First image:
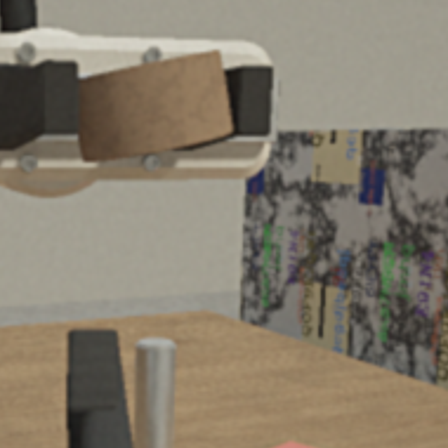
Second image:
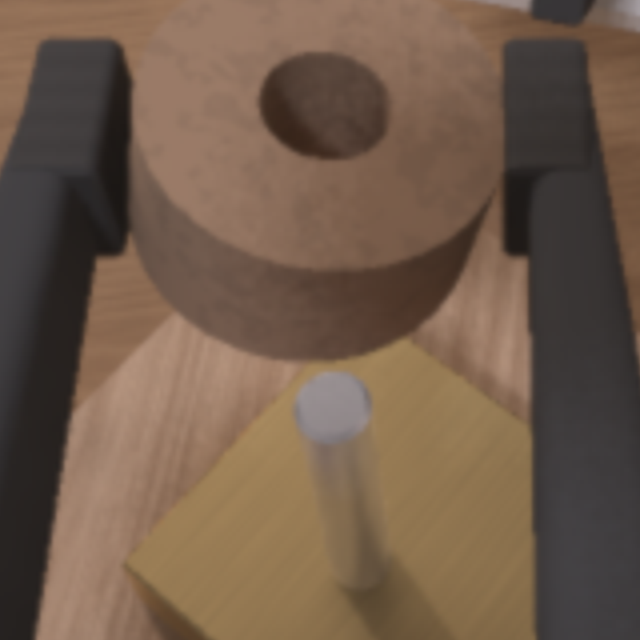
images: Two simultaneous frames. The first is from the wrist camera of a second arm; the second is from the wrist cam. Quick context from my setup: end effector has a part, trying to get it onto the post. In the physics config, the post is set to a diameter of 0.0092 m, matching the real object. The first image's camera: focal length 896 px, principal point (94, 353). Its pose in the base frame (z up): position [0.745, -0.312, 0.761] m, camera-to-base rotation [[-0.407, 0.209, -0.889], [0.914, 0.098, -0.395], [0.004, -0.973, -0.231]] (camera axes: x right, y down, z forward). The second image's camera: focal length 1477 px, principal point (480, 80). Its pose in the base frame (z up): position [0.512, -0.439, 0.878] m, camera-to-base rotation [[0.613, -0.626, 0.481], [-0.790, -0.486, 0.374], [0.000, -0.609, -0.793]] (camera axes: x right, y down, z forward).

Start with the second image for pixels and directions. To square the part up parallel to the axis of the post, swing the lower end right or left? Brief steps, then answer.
Lower end at (304, 207)
10 mm back along its center line: (316, 148)
If it were straight, that would be at (293, 147)
The difference has a component of 22.5 px right
At about 11.28 px/mm, that's 22.5 / 11.28 = 2.0 mm
Its back end leans asin(2.0 / 10) = 12° that way, so its lower end points left
Final answer: right
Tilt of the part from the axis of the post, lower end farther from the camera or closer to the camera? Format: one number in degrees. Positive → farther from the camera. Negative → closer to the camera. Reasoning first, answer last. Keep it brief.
Lower end at (304, 207)
10 mm back along its center line: (316, 148)
If it were straight, that would be at (293, 147)
The difference has a component of 4.4 px closer to the camera
At about 9.12 px/mm, that's 4.4 / 9.12 = 0.5 mm
Its back end leans asin(0.5 / 10) = 3° that way, so its lower end points farther from the camera
Final answer: 3
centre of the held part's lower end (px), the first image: (156, 146)
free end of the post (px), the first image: (155, 341)
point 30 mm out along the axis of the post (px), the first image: (158, 206)
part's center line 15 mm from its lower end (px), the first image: (144, 74)
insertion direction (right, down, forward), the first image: [0.00, 0.97, 0.23]
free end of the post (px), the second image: (332, 404)
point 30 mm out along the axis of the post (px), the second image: (309, 275)
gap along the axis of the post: 42.6 mm
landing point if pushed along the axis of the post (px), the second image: (338, 403)
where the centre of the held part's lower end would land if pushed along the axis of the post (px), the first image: (153, 342)
